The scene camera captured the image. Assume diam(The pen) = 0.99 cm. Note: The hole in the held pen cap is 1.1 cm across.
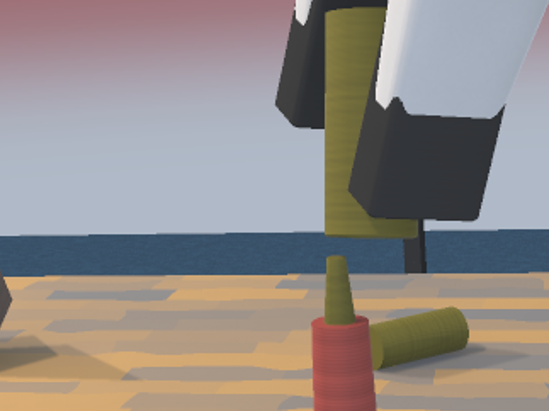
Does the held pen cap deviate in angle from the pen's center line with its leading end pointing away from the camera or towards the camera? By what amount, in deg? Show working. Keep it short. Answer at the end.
If it were straight, the held pen cap would be seen about 78° from end-on
It's seen about 91° from end-on
Its rear end leans 91 - 78 = 13° away from the camera, so its leading end points towards the camera
Answer: towards, 13°
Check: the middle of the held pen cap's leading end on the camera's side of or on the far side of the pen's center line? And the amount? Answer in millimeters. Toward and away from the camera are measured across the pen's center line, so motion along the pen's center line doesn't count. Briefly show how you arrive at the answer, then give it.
Leading end at (371, 237), pen at (336, 257)
Gap along the axis ≈ 2.6 mm
Pushed straight on, it lands at (372, 254)
Its miss has a component of 1.6 px away from the camera
Scale that way ≈ 1.4 px/mm
Offset = 1.6 / 1.4 = 1.1 mm
Answer: far side, 1.1 mm
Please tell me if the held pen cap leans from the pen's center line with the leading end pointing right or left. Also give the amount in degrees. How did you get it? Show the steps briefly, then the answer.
Leading end at (371, 237)
30 mm back along its center line: (371, 46)
If it were straight, that would be at (360, 46)
The difference has a component of 11.5 px right
At about 6.38 px/mm, that's 11.5 / 6.38 = 1.8 mm
Its rear end leans asin(1.8 / 30) = 3° that way, so its leading end points left
Answer: left, 3°
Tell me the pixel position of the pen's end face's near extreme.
(336, 259)
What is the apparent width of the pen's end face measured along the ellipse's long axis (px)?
19 px
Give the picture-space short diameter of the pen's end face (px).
4 px
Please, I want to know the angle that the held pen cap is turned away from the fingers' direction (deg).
27°
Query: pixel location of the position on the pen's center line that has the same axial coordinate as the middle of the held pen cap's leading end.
(335, 240)
